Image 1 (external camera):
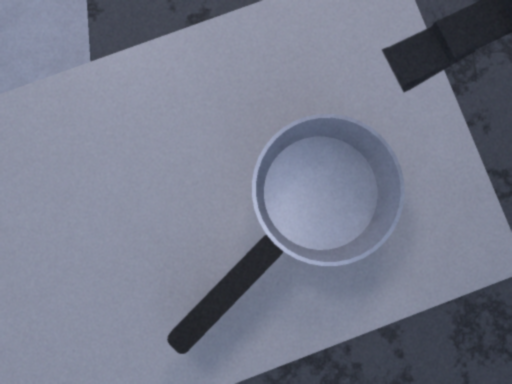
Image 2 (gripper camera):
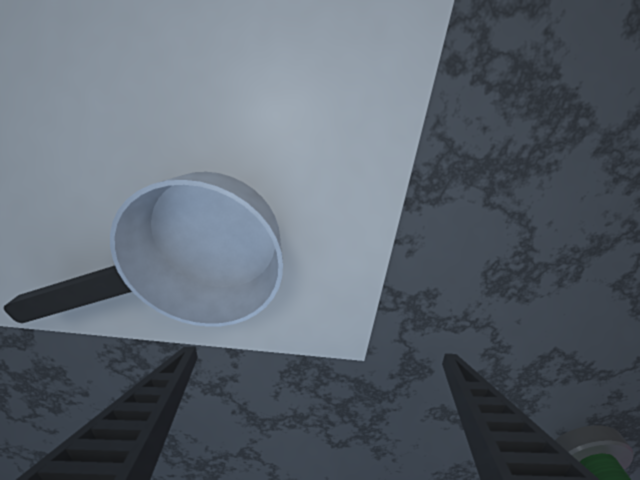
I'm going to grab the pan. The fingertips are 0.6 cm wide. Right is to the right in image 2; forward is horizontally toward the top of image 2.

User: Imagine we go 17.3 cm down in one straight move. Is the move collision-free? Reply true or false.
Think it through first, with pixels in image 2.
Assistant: Path of the gripper's tip: [319, 355] to [323, 199]
Height above the table: 16.7 cm to -0.6 cm
After 13.7 cm, a finger hits the pan at [257, 211].
Answer: false
